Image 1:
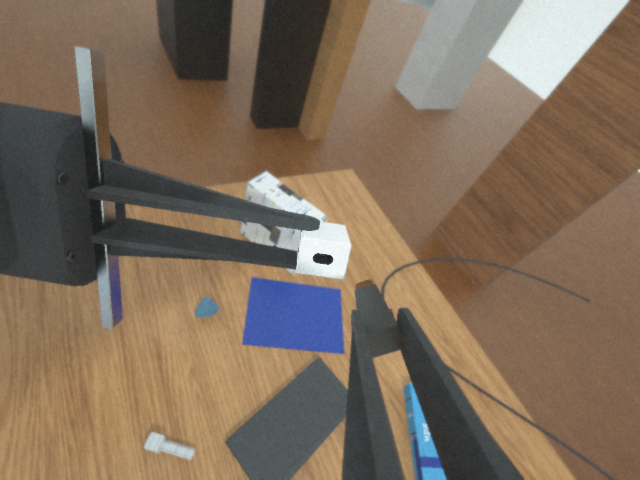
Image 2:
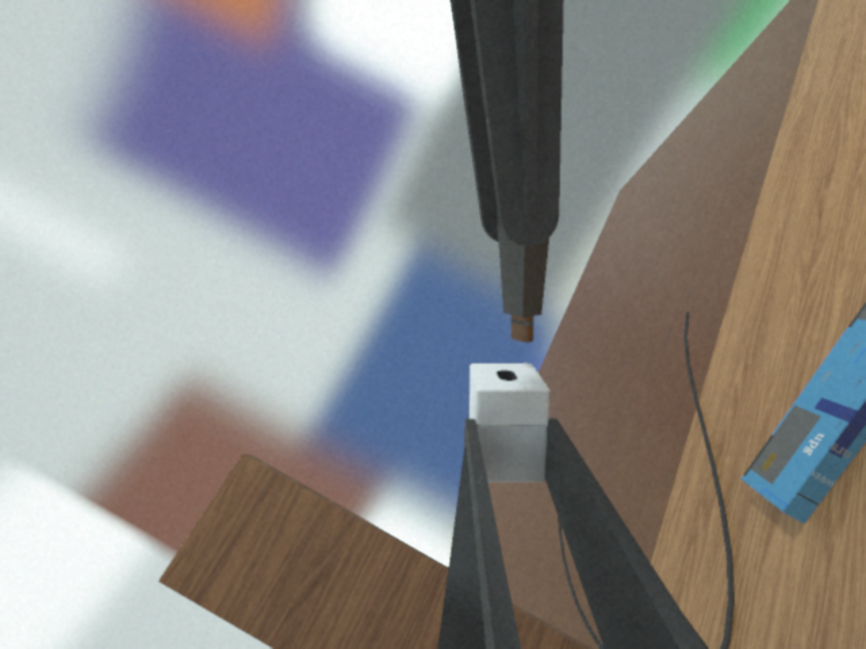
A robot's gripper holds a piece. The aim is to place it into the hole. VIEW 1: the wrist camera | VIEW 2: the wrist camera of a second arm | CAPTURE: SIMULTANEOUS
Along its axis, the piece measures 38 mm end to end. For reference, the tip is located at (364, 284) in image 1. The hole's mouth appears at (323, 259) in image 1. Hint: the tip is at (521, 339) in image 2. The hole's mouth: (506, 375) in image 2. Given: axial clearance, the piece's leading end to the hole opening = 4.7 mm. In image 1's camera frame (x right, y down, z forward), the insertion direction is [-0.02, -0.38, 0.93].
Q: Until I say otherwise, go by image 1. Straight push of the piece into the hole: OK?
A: Not yet. Turn the piece 29° clockwise, as seen from its rear end. Shift the piece 0.015 m left and 0.014 m toward the camera. Then push it straight in.
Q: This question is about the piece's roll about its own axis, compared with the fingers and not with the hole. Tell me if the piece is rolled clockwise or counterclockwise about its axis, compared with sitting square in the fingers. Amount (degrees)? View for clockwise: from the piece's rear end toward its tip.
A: Counterclockwise, 17°
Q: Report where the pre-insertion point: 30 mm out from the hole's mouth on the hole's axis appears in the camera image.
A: (325, 296)
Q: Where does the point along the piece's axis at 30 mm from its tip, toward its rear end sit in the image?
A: (377, 327)
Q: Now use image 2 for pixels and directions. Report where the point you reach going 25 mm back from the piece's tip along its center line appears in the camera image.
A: (523, 254)
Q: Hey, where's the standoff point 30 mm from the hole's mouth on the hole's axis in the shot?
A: (509, 257)
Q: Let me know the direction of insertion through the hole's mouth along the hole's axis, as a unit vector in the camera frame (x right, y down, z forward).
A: [0.01, 0.98, 0.21]
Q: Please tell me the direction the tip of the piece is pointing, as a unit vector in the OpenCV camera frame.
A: [0.03, 0.98, 0.21]
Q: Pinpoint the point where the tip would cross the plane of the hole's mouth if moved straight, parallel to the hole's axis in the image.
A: (521, 354)
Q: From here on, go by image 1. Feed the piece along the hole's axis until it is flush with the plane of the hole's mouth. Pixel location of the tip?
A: (362, 279)
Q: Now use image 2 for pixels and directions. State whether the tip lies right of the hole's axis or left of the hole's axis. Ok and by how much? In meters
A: Right, 0.004 m
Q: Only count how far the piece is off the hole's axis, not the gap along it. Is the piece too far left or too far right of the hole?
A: right
